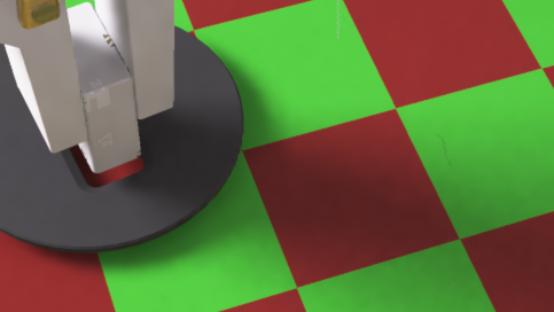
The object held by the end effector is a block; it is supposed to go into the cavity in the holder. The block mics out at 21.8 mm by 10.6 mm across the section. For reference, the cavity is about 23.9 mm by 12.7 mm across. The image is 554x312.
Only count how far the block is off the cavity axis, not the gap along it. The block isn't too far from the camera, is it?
No, it isn't.
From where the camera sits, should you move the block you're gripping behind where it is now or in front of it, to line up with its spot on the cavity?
Behind
